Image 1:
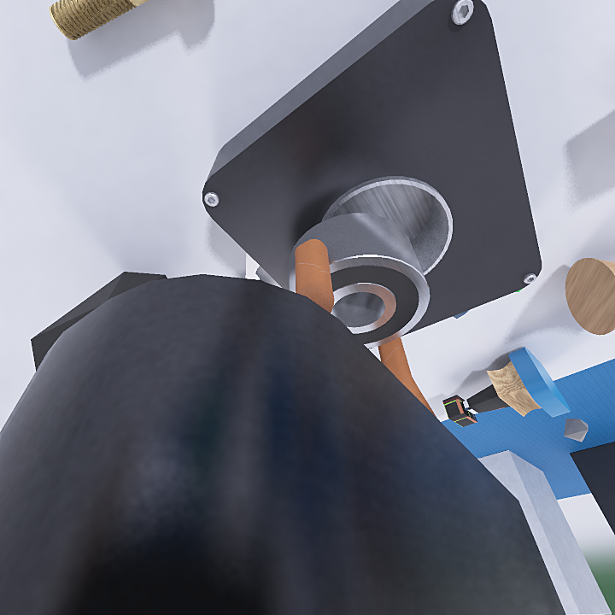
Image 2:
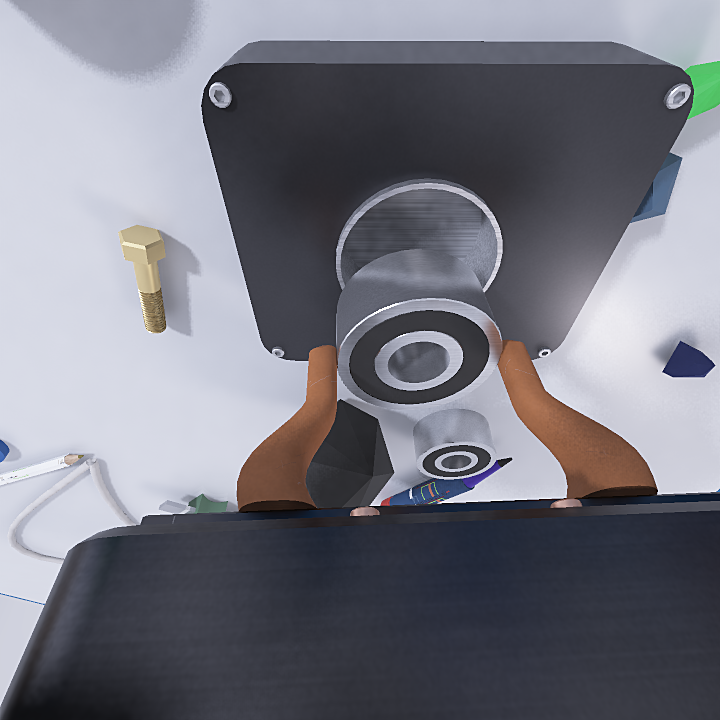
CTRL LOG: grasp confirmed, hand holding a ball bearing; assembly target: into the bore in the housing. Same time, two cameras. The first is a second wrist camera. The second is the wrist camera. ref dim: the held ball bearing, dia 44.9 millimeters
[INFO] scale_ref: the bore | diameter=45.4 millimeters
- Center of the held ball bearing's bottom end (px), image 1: x=350, y=267
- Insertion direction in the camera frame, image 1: [-0.02, -0.72, 0.69]
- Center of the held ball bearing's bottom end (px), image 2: x=409, y=313
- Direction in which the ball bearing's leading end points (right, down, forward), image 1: [-0.04, -0.74, 0.67]
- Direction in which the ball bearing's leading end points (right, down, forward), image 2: [-0.04, -0.74, 0.67]
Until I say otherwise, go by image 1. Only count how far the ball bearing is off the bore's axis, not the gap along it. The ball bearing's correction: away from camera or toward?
Toward the camera.
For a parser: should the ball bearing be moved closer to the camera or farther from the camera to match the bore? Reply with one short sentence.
It should be moved closer to the camera.
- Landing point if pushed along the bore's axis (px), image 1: x=348, y=258
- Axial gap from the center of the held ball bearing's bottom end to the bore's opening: 5.3 mm
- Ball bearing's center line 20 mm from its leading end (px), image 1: x=357, y=308
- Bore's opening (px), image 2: x=417, y=265
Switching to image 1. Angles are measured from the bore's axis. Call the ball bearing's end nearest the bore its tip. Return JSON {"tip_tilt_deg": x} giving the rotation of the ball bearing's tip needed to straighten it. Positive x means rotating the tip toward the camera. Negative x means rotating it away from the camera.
{"tip_tilt_deg": -2}
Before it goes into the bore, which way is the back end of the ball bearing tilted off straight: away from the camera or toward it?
The back end is tilted 2° away from the camera.
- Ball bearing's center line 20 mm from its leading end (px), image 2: x=418, y=360
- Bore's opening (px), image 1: x=383, y=244
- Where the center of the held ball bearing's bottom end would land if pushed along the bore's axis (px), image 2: x=407, y=302
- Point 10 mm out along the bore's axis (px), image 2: x=421, y=286
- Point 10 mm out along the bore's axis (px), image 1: x=388, y=261
